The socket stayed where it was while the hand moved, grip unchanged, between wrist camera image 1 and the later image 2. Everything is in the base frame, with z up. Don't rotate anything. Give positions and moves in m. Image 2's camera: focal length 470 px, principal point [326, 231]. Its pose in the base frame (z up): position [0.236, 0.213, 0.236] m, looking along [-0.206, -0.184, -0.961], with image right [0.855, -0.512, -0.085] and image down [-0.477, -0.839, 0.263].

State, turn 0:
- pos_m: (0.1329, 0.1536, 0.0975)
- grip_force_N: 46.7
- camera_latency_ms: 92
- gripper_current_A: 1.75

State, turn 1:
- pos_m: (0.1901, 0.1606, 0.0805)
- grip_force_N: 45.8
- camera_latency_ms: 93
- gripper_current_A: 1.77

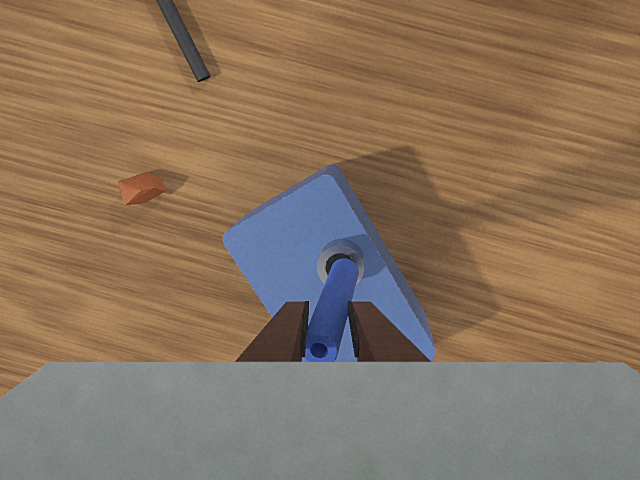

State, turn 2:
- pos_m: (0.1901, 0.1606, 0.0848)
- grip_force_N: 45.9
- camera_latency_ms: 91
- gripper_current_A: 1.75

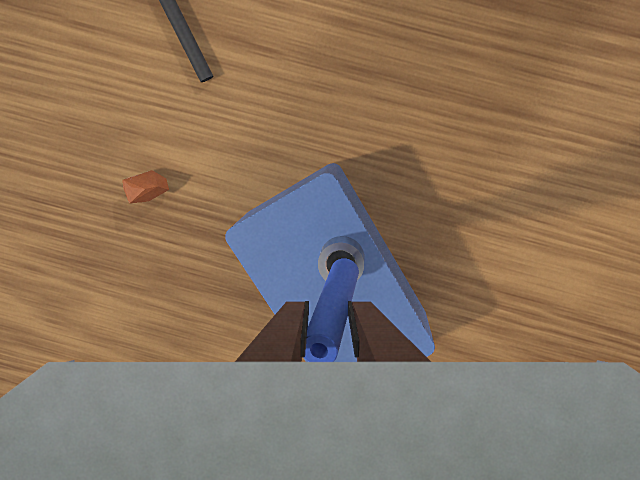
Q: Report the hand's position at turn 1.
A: (0.1901, 0.1606, 0.0805)
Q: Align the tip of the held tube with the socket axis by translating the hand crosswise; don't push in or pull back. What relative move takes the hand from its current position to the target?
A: (-0.0018, 0.0010, 0.0000)
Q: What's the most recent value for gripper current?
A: 1.75 A
